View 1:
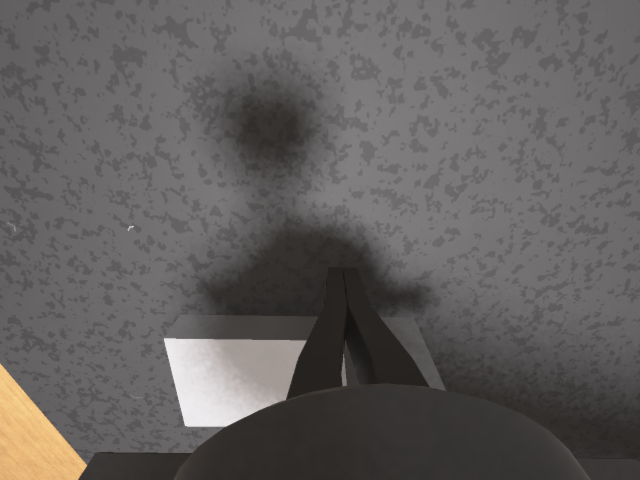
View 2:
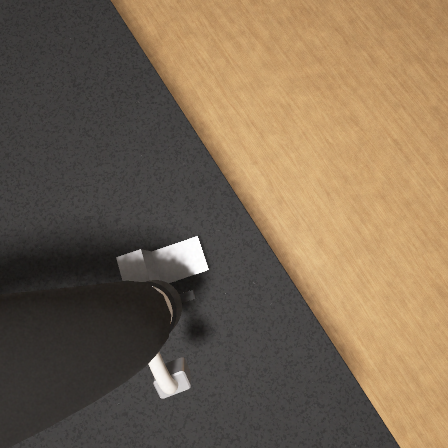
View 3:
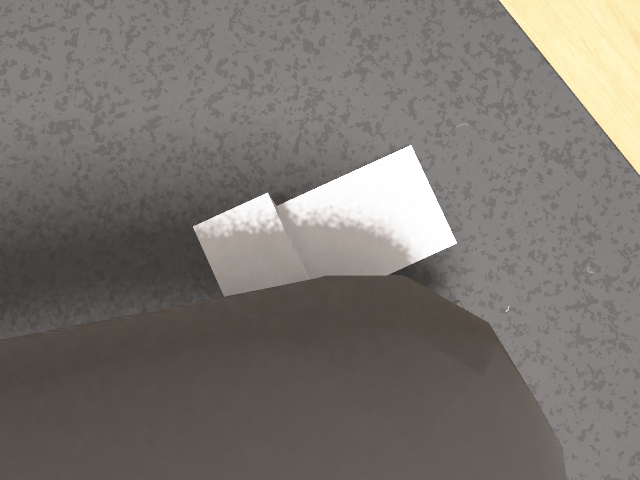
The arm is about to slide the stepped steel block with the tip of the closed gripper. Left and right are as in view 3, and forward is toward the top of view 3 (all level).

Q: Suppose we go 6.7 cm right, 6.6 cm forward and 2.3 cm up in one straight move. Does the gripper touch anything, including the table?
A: No
